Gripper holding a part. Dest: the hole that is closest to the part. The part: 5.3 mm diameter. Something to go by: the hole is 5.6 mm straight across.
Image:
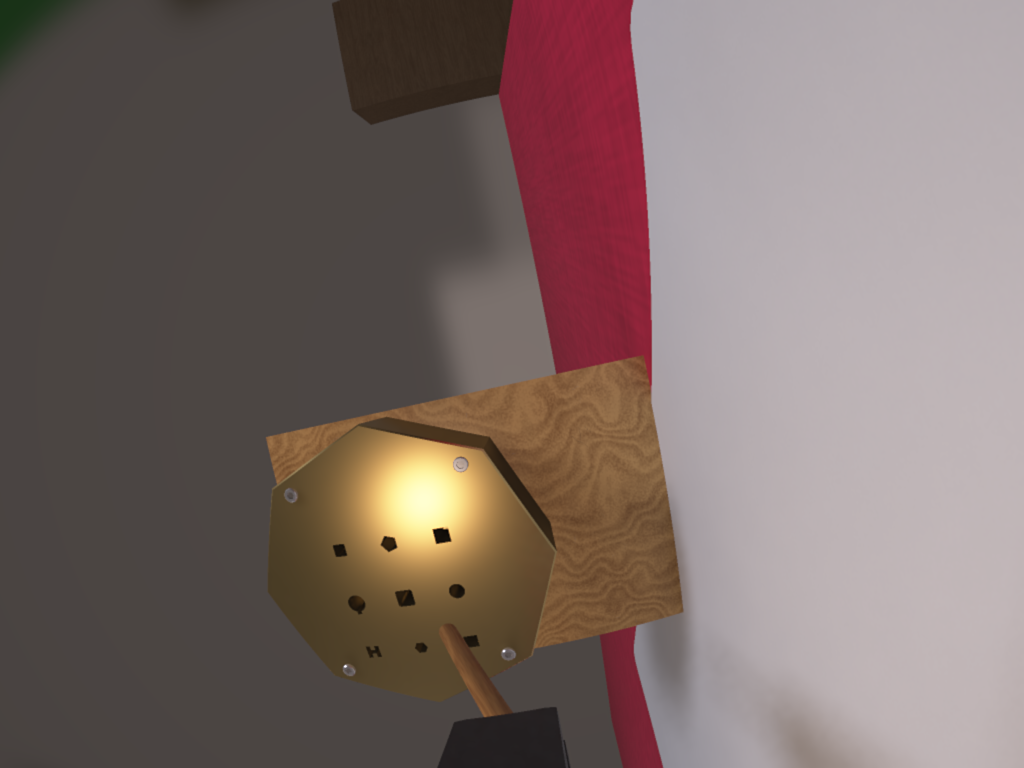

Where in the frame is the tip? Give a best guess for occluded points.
[447, 631]
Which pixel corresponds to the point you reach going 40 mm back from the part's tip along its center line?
[485, 693]
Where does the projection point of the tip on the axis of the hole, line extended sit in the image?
[446, 626]
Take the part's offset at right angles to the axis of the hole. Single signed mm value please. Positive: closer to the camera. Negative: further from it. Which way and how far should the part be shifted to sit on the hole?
1.6
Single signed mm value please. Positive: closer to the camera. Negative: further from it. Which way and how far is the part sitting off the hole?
-1.6
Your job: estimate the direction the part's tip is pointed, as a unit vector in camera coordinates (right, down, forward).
[-0.32, 0.15, 0.94]
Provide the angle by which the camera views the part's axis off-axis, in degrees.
24°
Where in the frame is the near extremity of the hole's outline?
[459, 584]
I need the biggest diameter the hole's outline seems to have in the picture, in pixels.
17 px
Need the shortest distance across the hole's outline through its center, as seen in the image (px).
14 px
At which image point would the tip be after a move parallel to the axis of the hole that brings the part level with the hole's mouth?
[458, 595]
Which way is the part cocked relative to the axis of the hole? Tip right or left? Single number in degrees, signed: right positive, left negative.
-16
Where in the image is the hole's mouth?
[456, 591]
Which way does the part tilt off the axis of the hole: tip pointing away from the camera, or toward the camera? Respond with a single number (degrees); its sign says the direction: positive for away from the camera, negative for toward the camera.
14
